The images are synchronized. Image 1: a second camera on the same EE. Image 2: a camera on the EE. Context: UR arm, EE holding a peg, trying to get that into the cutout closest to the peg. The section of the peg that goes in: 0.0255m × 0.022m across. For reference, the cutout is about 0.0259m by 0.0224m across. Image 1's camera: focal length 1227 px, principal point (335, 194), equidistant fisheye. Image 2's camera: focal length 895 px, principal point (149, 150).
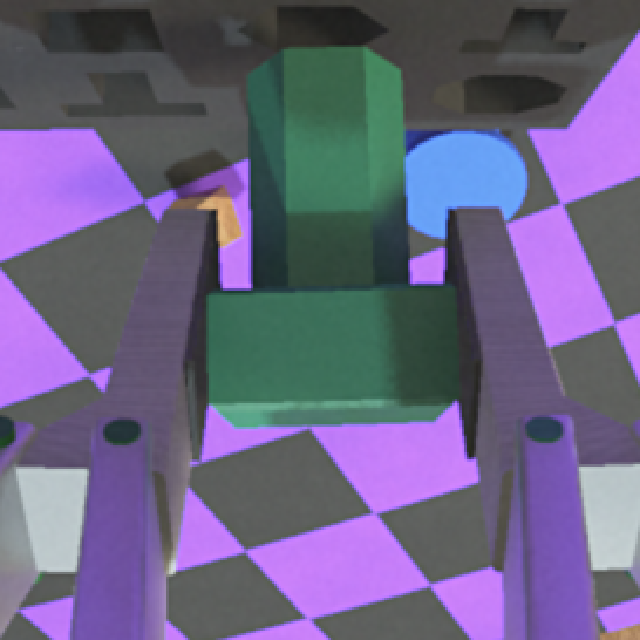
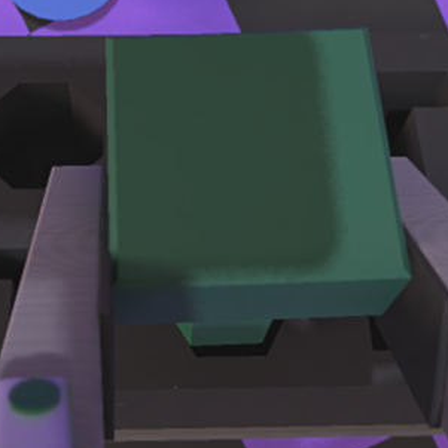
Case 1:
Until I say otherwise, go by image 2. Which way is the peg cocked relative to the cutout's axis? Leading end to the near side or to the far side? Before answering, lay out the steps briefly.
If it were straight, the peg would be seen about 21° from end-on
It's seen about 18° from end-on
Its tail end leans 21 - 18 = 3° to the near side, so its leading end points to the far side
So: far side

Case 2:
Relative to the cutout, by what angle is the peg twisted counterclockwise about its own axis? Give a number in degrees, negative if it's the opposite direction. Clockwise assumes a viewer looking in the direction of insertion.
1

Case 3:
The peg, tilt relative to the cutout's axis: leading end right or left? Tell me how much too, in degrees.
1° right
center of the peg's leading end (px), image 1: (324, 72)
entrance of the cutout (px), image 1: (313, 30)
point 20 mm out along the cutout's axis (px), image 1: (313, 146)
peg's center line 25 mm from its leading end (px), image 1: (328, 218)
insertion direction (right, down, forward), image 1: [-0.01, -0.98, 0.21]
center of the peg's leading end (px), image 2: (221, 284)
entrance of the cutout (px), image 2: (227, 298)
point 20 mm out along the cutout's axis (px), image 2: (238, 259)
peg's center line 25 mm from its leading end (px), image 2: (231, 235)
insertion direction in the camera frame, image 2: [-0.01, 0.49, 0.87]
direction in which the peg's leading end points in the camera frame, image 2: [0.01, 0.44, 0.90]
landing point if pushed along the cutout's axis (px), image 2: (218, 298)
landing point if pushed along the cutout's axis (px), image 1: (324, 30)

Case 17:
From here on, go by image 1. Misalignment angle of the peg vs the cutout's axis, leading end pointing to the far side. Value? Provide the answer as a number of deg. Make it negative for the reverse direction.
3

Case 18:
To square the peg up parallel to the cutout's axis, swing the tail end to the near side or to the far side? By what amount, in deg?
3° to the far side
